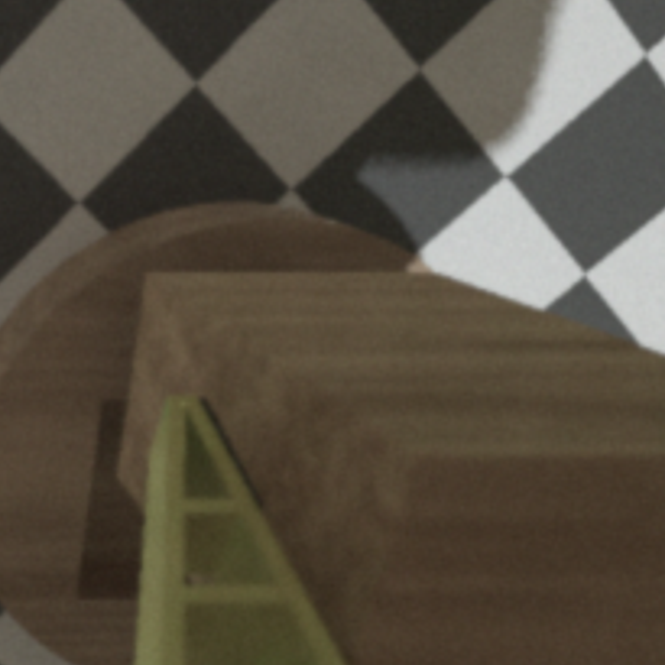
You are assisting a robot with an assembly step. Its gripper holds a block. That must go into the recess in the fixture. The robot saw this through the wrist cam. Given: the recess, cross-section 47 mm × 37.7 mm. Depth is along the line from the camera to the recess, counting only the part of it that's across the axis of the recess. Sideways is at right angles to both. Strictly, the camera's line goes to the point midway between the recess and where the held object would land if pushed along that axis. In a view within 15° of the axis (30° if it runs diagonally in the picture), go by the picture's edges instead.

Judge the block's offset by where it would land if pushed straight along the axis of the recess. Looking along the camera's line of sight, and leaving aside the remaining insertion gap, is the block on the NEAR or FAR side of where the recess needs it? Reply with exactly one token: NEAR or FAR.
NEAR

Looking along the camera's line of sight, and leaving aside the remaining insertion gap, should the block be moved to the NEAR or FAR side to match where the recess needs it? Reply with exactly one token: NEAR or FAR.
FAR

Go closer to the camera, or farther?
Farther.

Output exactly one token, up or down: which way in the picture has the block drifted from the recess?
up
